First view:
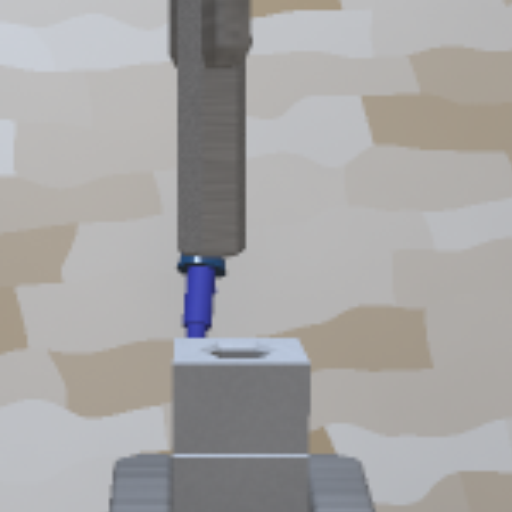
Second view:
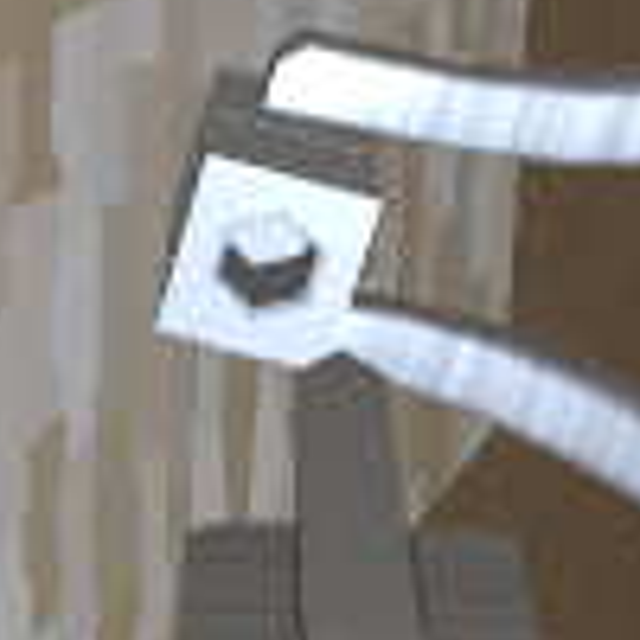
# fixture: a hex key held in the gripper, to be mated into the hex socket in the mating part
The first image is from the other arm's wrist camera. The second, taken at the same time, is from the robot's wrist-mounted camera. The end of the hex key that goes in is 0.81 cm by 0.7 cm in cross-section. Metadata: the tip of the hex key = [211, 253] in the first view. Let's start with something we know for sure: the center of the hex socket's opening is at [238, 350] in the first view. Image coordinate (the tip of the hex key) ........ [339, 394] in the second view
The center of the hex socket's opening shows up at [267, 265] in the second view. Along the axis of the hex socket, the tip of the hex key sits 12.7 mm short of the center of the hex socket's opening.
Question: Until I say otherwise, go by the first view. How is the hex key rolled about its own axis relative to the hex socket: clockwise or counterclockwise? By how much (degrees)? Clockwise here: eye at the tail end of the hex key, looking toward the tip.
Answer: 14 degrees counterclockwise
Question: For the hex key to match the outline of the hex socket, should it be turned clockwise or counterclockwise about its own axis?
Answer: Clockwise
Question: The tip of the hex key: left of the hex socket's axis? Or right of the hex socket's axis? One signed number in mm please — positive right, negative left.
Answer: -3.2
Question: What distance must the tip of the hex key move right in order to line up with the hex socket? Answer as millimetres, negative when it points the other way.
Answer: 3.2
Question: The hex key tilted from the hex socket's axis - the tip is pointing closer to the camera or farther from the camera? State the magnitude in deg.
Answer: 1 degree farther
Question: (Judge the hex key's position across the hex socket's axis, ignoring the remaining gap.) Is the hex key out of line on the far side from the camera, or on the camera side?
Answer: On the camera side, 6.9 mm.
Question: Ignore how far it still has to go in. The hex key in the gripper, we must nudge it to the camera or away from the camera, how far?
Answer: Away from the camera, 6.9 mm.
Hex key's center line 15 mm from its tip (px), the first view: [211, 124]
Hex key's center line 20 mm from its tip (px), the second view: [349, 526]
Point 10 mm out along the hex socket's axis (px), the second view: [266, 316]
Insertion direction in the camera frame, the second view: [0.00, -0.28, 0.96]
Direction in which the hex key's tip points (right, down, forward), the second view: [-0.01, -0.29, 0.96]
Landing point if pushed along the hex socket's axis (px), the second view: [335, 324]
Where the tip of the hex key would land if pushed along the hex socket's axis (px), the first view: [211, 362]
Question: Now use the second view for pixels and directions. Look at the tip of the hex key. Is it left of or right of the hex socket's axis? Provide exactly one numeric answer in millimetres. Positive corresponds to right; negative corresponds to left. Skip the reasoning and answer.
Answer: 5.4
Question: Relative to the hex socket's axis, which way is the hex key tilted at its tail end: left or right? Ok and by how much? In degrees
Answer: 1 degree right
